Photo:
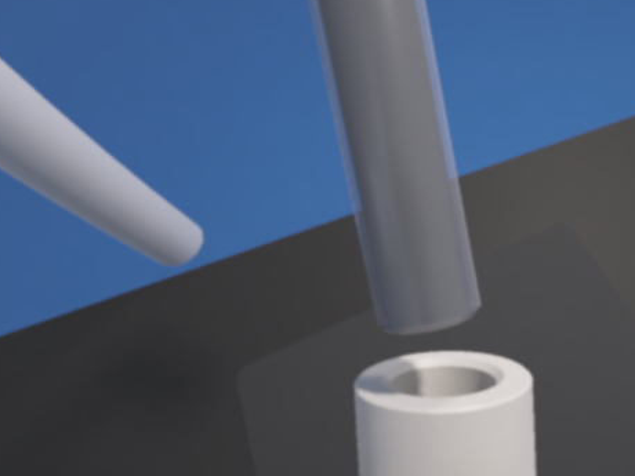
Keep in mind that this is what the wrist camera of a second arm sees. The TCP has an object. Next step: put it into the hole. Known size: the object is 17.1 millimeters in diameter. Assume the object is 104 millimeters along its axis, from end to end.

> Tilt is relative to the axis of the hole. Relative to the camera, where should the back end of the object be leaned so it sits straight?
Away from the camera
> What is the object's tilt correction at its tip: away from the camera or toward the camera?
The tip needs 4° toward the camera.
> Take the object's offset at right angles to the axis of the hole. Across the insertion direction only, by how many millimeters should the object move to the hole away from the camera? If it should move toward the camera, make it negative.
+8.8 mm
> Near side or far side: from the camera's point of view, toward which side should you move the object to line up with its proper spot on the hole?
Far side
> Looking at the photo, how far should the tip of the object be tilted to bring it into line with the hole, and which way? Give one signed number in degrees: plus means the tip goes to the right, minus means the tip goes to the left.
-8°
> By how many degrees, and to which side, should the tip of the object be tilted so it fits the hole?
8° to the left
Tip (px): (430, 318)
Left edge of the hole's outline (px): (388, 376)
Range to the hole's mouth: 7.7 cm
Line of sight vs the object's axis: 76°
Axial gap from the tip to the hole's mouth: 12.3 mm
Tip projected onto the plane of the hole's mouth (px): (433, 391)
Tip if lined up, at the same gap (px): (439, 309)
